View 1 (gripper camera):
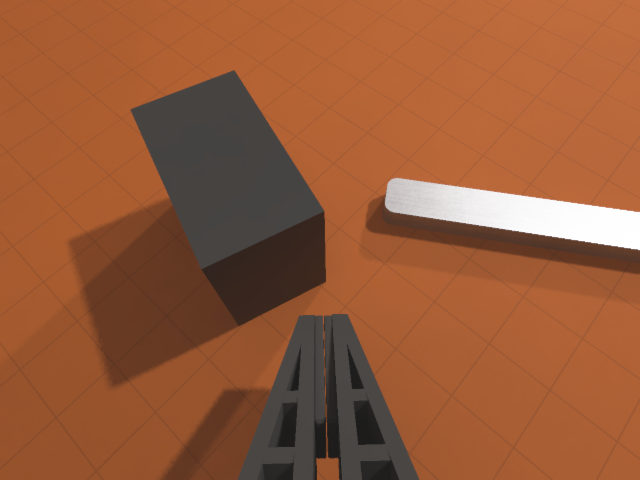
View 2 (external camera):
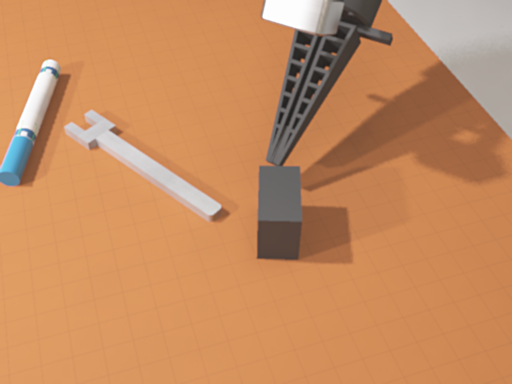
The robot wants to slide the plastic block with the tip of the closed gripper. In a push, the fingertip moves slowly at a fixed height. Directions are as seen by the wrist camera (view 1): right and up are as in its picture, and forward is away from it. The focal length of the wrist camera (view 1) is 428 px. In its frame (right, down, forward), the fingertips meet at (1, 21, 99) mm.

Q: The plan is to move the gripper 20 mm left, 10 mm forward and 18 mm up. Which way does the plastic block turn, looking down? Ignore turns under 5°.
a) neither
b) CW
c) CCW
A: b
